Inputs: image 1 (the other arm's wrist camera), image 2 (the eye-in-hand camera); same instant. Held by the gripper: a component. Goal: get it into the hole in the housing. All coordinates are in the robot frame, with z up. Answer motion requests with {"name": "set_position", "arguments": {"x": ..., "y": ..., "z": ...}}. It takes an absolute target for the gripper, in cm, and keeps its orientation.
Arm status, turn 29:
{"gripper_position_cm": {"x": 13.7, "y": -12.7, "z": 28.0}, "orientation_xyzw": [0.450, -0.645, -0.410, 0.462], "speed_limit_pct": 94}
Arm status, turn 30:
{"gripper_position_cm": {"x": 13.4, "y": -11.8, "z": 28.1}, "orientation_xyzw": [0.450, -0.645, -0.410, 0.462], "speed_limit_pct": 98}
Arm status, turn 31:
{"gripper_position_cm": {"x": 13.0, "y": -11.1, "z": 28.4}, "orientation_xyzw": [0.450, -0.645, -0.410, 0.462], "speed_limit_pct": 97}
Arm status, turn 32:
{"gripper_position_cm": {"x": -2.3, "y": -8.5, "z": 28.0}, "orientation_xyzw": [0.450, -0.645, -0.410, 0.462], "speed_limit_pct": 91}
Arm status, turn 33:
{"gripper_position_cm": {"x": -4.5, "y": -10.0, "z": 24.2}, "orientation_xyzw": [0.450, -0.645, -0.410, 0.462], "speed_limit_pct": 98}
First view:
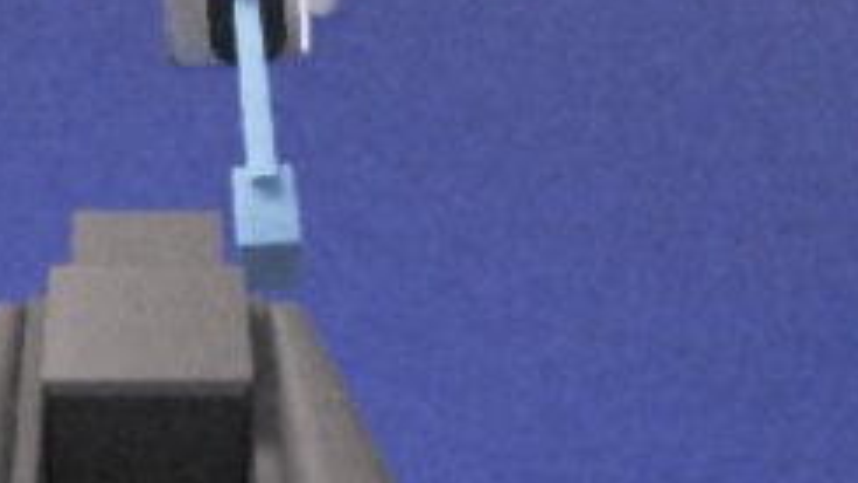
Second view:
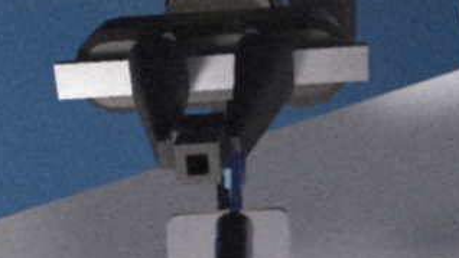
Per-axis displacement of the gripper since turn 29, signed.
{"x": -18.2, "y": 2.7, "z": -3.8}
